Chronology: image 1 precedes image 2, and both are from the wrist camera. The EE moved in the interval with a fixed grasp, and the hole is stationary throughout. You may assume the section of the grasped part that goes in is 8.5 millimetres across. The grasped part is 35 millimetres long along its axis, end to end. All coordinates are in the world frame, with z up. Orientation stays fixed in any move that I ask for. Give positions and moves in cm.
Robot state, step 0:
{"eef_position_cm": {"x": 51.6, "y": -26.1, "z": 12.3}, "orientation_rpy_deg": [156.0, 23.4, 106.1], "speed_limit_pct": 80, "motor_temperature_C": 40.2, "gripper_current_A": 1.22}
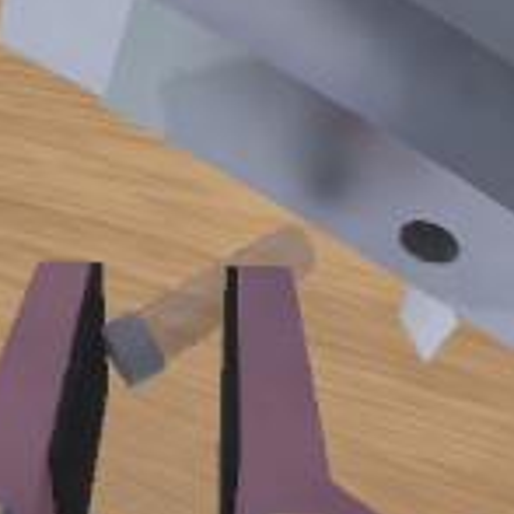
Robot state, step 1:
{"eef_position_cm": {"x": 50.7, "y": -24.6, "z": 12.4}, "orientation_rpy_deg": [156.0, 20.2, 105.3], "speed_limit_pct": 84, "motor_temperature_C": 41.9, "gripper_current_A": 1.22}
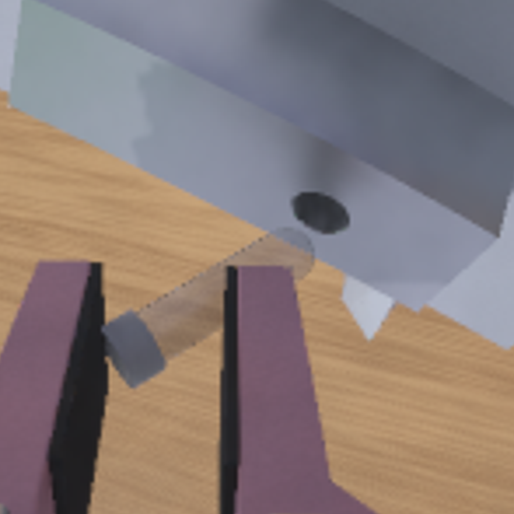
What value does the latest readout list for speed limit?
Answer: 84%

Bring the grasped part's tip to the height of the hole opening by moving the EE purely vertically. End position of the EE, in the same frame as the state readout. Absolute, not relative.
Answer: {"x": 50.7, "y": -24.6, "z": 11.8}
